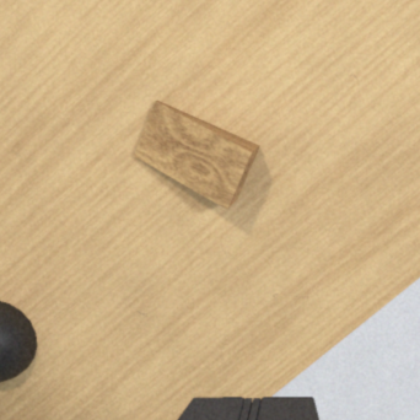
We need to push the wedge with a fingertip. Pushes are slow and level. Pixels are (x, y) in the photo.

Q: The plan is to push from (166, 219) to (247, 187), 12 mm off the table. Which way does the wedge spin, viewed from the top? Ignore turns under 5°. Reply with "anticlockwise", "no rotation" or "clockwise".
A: anticlockwise
